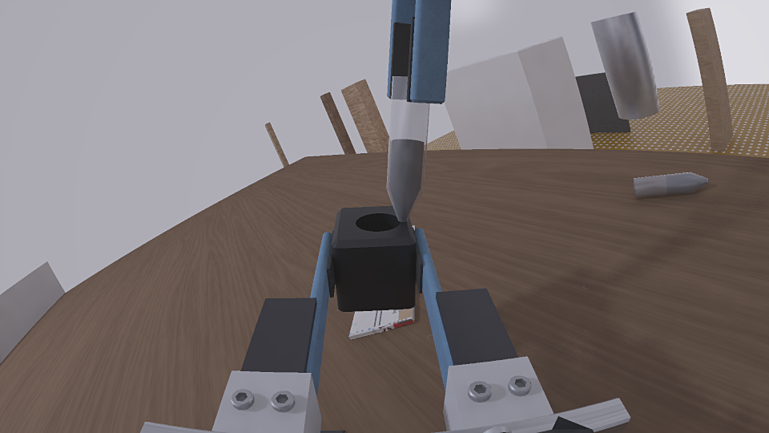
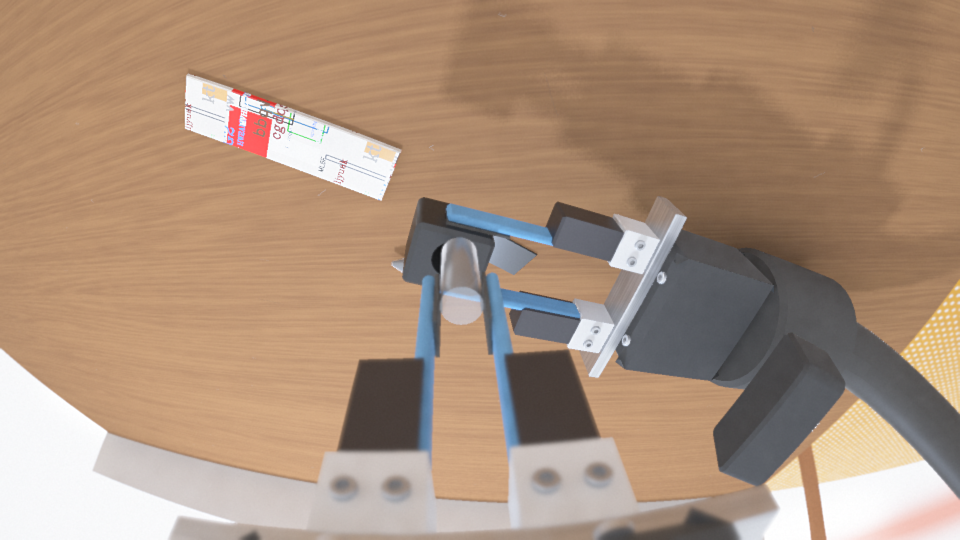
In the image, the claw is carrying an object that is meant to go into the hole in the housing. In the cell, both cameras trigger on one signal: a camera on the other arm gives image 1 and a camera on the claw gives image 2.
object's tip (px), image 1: (402, 220)
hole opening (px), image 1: (378, 221)
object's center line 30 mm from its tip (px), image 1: (408, 131)
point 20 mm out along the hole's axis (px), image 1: (375, 164)
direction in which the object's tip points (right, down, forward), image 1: [-0.05, 0.94, 0.34]
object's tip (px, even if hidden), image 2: (458, 241)
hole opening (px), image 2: (451, 259)
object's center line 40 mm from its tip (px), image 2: (461, 294)
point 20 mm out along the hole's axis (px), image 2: (453, 289)
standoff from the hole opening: 0 mm
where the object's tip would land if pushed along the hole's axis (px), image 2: (458, 241)
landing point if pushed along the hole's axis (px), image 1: (402, 221)
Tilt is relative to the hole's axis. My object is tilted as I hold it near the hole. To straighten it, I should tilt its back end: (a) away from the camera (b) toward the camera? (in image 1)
b
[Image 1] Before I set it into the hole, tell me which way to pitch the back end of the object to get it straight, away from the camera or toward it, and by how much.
Toward the camera by 3°
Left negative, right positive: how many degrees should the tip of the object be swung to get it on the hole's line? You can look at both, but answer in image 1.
5°
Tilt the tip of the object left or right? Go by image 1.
Right
